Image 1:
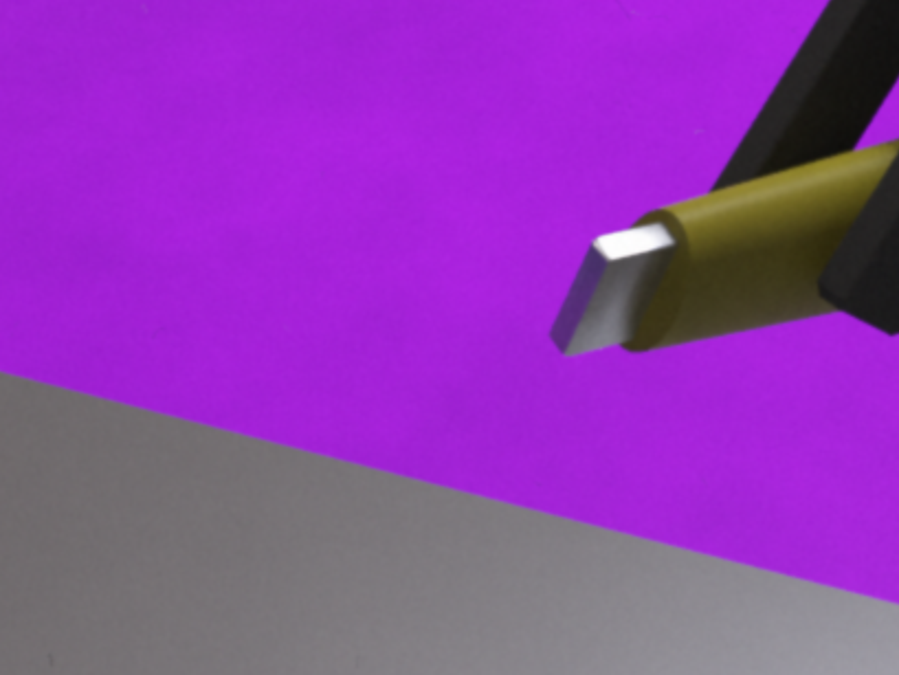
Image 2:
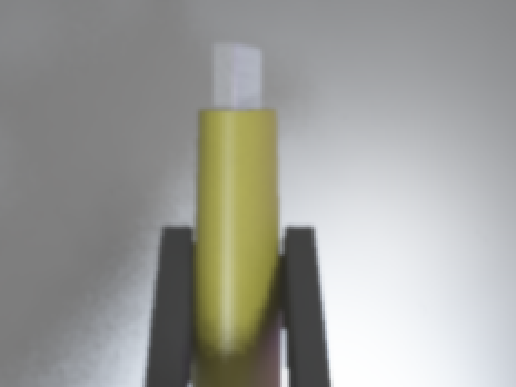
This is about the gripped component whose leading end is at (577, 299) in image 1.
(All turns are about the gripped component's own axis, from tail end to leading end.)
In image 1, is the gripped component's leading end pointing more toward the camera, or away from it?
Toward
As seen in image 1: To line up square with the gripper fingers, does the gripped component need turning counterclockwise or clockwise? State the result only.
Counterclockwise
